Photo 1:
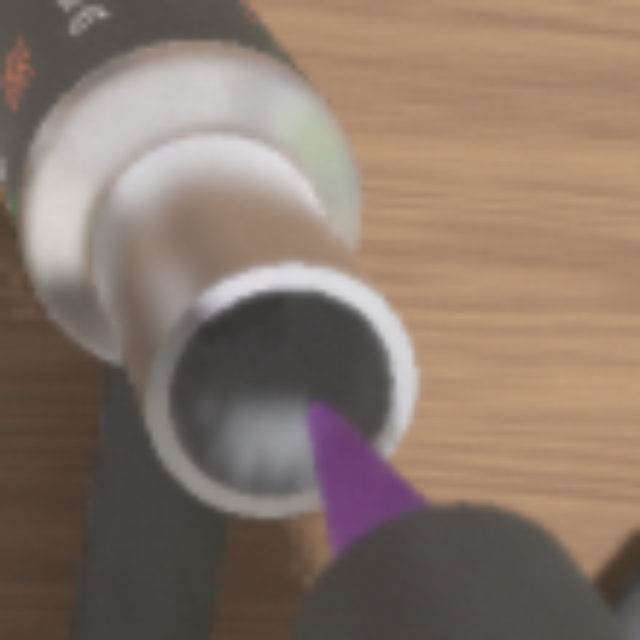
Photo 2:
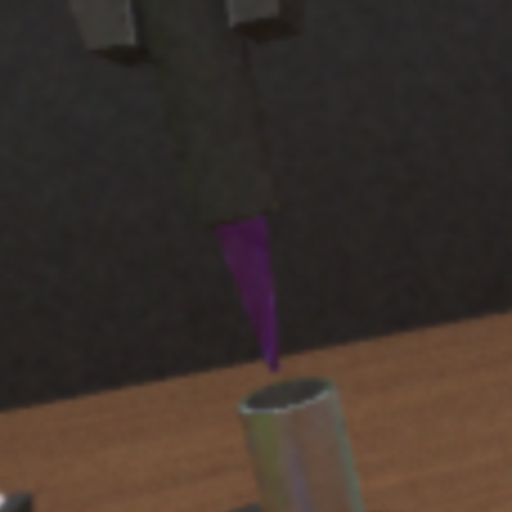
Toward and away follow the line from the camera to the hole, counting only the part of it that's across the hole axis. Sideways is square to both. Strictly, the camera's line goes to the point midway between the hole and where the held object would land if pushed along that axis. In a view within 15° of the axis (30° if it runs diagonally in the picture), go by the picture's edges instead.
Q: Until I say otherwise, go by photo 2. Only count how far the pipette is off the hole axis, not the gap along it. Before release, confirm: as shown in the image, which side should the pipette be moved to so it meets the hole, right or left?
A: Right
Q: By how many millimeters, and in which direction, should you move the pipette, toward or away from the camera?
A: 1.1 mm away from the camera
